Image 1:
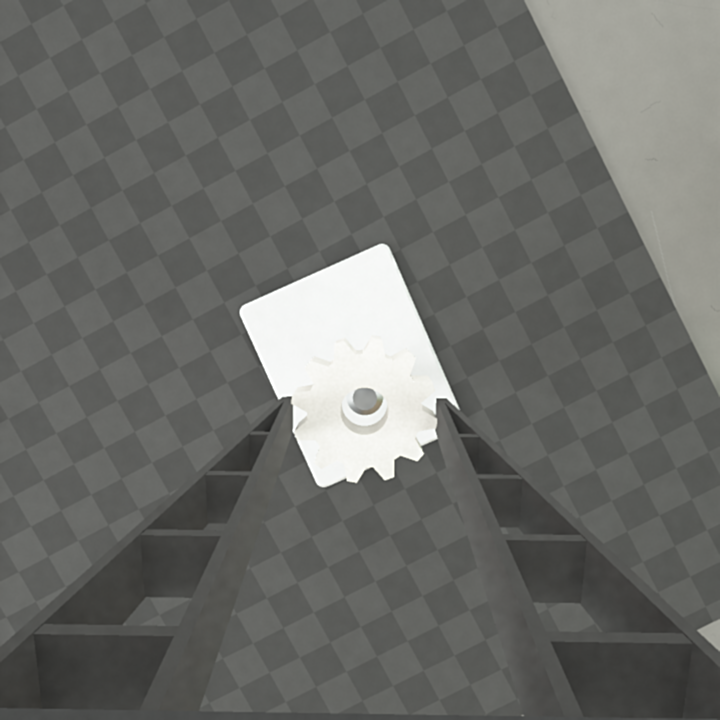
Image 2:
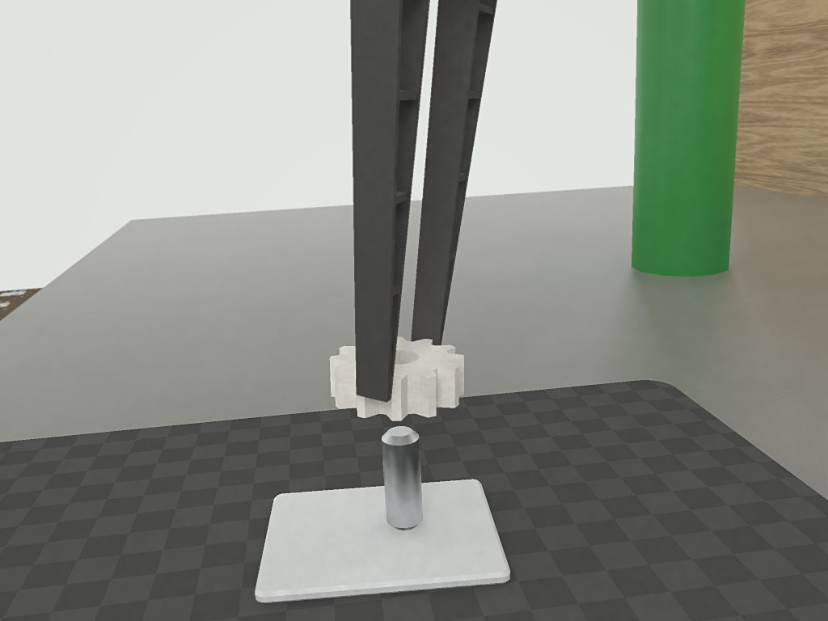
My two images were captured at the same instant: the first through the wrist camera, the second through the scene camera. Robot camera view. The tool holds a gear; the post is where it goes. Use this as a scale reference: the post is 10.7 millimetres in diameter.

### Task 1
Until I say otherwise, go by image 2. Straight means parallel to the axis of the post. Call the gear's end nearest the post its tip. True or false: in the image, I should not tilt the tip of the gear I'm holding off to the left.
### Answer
True
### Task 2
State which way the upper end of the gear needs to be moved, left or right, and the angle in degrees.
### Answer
Left, 2 degrees
